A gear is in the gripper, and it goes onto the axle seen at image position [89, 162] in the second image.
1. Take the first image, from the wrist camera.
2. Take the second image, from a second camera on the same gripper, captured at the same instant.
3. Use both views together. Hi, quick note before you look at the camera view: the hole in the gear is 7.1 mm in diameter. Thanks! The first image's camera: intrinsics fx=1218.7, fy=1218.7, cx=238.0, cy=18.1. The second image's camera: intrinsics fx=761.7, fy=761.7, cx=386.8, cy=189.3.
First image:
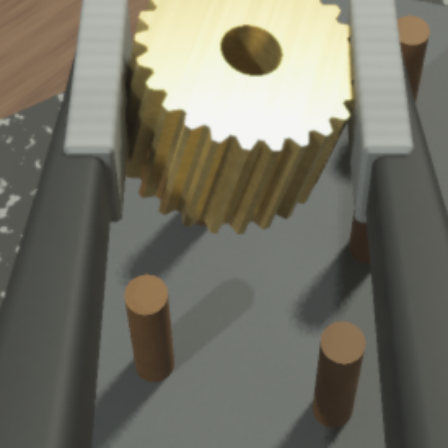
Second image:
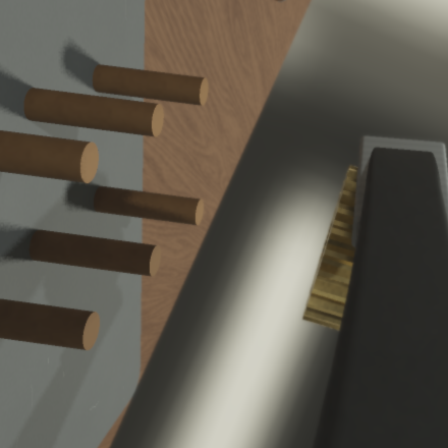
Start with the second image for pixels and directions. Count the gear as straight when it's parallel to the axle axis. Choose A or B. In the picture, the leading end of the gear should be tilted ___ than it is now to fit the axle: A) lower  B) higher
A
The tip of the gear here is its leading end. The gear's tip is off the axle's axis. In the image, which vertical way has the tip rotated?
Up
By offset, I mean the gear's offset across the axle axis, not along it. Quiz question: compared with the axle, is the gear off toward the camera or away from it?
Away from it
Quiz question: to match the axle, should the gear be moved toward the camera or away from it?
Toward it
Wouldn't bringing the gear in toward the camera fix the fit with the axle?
Yes
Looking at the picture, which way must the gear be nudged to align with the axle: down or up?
Up
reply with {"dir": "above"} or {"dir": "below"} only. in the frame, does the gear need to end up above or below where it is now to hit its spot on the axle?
{"dir": "above"}
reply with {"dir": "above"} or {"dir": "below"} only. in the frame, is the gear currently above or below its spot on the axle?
{"dir": "below"}
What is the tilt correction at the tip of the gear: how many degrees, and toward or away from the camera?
7° away from the camera
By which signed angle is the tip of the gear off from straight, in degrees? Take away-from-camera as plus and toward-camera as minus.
-7°
